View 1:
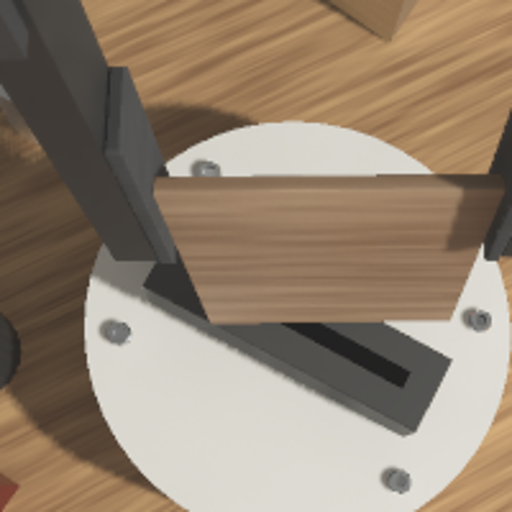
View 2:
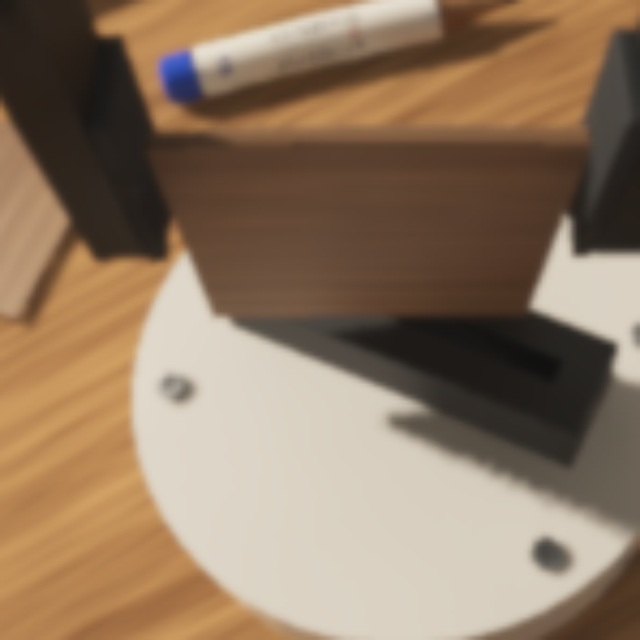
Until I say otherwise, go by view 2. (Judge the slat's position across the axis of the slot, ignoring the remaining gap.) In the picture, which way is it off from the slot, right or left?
left

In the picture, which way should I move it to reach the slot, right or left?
right

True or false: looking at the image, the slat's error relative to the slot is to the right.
False

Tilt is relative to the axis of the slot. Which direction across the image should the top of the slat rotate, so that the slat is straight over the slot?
Left

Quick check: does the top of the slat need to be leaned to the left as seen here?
Yes.

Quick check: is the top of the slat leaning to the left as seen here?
No.

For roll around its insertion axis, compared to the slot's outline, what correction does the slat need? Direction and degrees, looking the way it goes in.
Clockwise 28°

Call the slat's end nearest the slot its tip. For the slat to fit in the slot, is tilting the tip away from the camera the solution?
No

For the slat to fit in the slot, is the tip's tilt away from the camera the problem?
Yes
